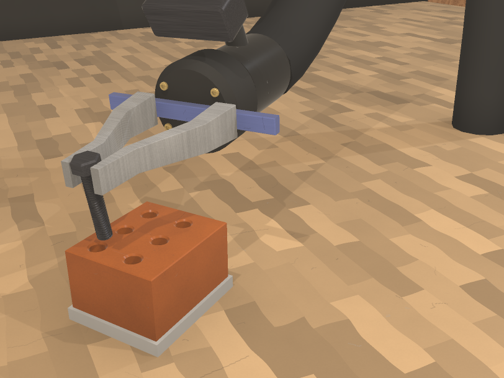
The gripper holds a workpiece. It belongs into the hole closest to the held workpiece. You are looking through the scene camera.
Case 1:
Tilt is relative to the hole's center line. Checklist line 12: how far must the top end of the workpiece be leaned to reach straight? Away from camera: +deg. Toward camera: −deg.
7°
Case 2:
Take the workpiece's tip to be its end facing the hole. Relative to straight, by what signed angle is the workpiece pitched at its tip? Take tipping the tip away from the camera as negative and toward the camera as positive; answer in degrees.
-7°
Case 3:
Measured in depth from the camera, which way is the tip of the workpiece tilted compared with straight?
Away from the camera
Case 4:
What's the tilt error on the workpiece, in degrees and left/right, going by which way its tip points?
7° right
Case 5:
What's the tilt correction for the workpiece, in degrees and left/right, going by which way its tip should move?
7° left
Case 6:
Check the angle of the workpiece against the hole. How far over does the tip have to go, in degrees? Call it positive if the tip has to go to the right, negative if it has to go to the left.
-7°
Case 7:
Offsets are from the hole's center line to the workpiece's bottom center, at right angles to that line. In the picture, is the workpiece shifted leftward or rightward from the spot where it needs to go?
It's shifted rightward.
